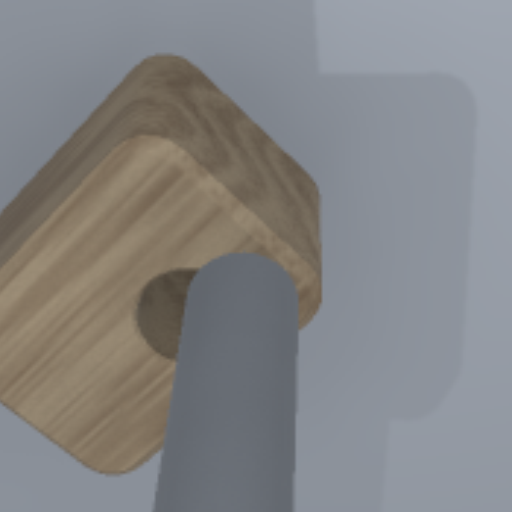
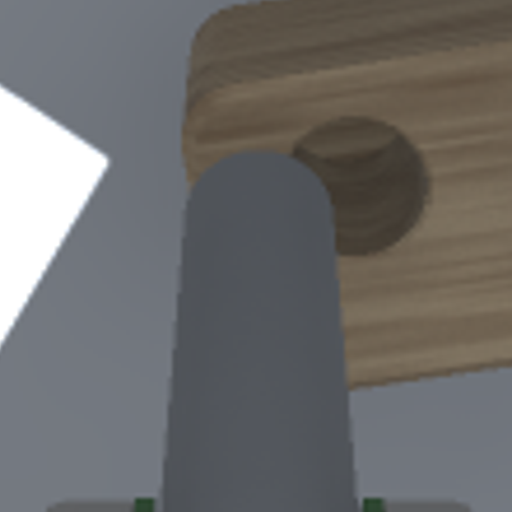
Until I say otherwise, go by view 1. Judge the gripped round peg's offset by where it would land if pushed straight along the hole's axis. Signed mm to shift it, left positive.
7.4 mm
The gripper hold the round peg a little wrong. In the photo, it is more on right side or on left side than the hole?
Right side
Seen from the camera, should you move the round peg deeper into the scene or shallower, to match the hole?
Deeper
